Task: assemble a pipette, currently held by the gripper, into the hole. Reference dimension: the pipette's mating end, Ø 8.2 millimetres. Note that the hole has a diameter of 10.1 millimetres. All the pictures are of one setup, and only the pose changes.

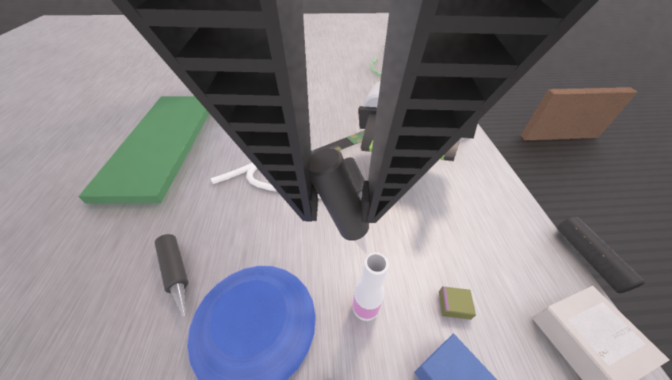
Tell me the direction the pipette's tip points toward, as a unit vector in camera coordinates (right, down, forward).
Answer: [0.31, 0.66, 0.69]
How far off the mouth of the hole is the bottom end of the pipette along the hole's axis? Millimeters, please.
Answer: 1.1 mm

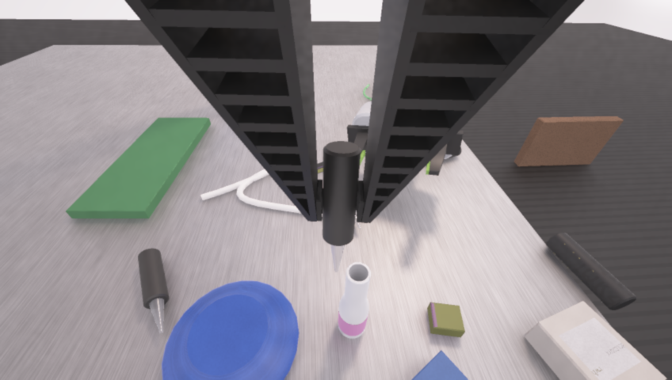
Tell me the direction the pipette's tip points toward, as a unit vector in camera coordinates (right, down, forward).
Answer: [-0.03, 0.86, 0.51]
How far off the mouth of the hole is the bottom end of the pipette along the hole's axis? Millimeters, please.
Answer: 1.3 mm

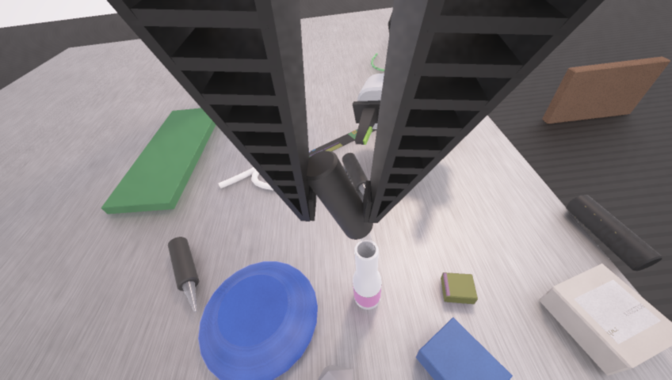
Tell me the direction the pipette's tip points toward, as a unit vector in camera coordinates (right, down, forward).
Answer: [0.39, 0.61, 0.69]
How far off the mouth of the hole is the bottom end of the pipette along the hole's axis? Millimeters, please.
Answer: 0.4 mm

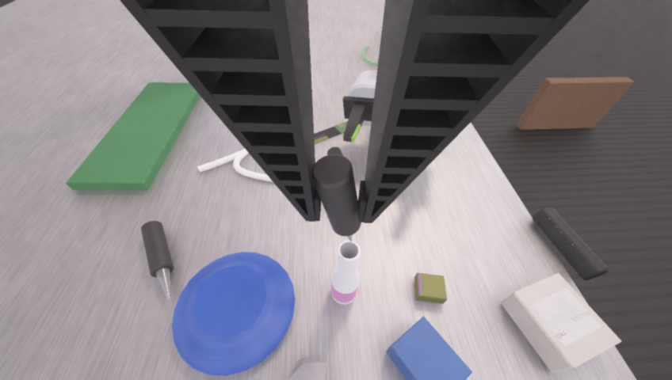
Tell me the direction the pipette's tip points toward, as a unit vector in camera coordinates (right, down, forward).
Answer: [0.15, 0.52, 0.84]
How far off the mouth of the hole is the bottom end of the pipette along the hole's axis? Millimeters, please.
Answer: 2.5 mm

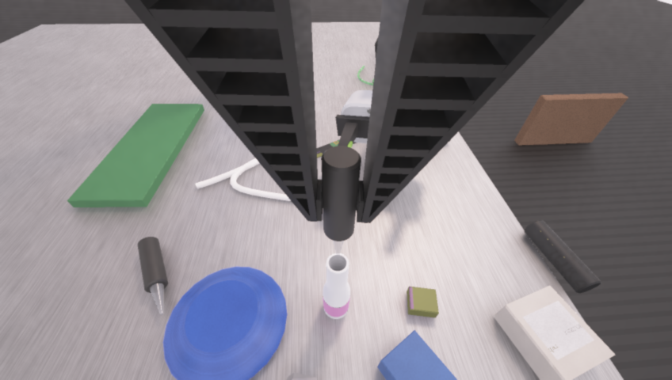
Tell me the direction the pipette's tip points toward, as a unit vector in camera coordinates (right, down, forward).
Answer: [-0.01, 0.69, 0.72]
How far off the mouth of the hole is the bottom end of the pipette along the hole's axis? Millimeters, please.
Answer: 8.6 mm

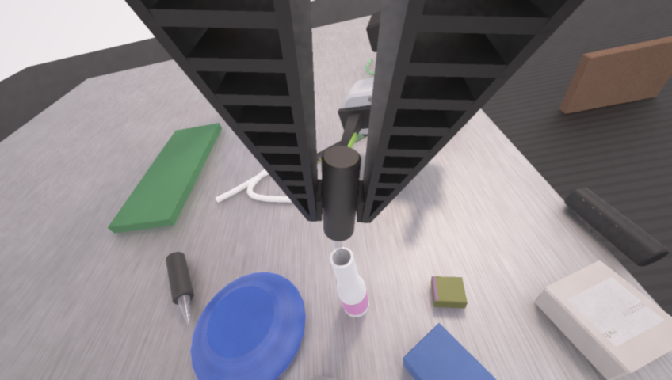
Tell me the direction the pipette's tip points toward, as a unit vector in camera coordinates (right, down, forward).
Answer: [-0.01, 0.69, 0.72]
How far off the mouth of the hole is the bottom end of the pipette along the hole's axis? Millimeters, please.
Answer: 0.3 mm
